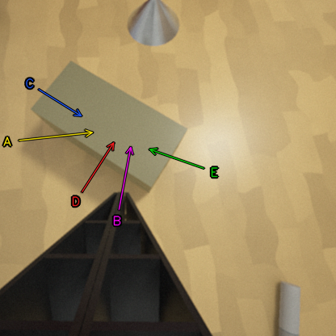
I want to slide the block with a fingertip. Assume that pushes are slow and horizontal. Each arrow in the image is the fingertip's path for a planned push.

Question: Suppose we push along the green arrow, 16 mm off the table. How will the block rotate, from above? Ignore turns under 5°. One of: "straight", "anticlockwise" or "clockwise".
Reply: straight
